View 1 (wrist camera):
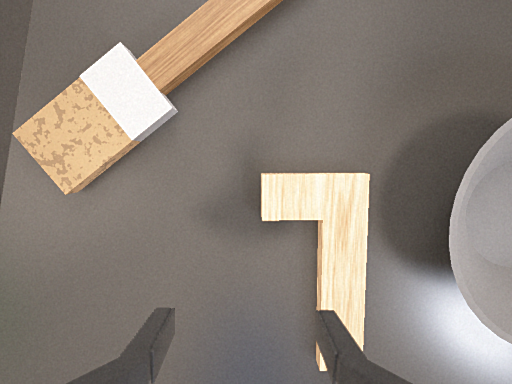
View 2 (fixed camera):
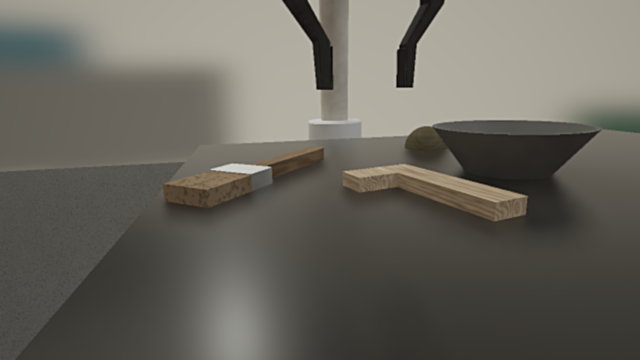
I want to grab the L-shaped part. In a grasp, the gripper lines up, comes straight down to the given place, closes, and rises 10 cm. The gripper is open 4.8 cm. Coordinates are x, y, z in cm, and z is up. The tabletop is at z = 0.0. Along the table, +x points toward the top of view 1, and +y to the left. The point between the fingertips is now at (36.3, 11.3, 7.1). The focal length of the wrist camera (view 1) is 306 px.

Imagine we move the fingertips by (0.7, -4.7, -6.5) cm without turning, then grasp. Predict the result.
It's held firmly, and lifts cleanly.

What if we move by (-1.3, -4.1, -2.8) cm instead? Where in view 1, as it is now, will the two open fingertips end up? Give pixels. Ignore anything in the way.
(283, 314) and (391, 315)

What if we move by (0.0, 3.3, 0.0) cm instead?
(76, 321) and (218, 323)

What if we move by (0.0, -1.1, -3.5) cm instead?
(218, 279) and (323, 281)

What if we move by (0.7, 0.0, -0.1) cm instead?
(175, 301) and (314, 303)
